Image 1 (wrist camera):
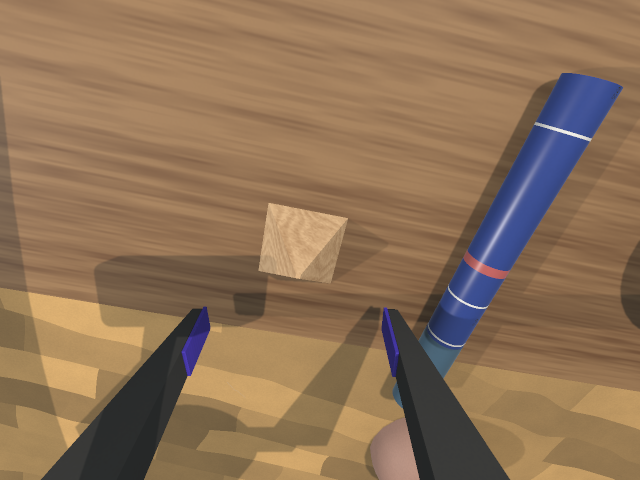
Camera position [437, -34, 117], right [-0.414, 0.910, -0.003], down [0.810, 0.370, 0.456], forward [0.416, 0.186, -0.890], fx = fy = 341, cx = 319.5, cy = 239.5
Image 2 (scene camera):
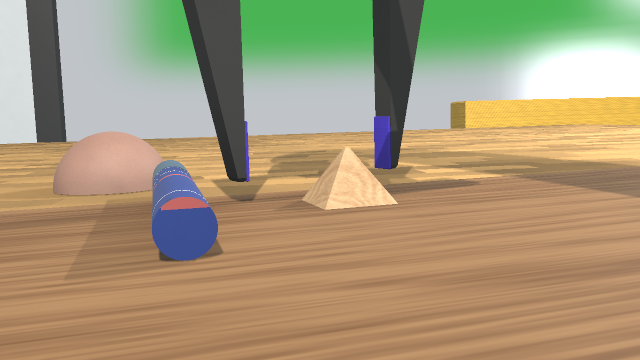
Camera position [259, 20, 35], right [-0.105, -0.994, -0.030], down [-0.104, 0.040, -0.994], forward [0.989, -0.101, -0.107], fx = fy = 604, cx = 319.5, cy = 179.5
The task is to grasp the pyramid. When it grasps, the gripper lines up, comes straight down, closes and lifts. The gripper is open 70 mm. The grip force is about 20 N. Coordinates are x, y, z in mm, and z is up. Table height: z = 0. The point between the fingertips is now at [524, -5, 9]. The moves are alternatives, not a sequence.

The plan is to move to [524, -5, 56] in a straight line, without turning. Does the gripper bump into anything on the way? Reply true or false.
false

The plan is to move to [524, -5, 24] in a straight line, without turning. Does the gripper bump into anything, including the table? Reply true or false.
false

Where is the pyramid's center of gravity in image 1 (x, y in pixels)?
[300, 252]
